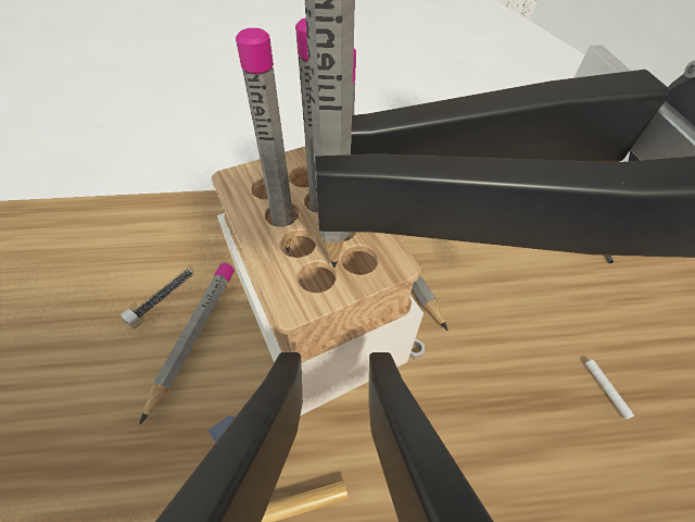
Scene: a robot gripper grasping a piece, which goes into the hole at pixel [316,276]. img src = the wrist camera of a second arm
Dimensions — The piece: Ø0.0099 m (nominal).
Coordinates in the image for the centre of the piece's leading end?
[334, 266]
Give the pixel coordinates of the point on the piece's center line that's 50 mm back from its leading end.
[332, 156]
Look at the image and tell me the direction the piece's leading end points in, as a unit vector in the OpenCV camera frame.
[-0.02, 0.61, 0.79]
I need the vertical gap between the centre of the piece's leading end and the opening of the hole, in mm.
5.8 mm
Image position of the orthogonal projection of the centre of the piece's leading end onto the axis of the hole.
[316, 266]
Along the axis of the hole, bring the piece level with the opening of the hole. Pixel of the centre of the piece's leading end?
[334, 275]
